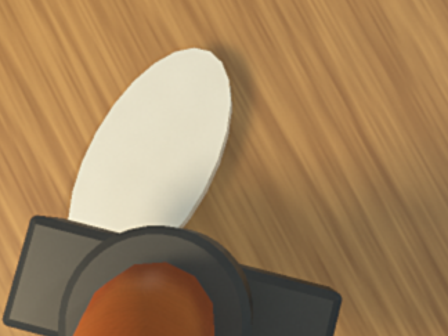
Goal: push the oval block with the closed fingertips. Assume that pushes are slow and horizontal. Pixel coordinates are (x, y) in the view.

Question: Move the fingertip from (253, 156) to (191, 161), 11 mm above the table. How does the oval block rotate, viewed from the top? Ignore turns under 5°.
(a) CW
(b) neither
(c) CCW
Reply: b
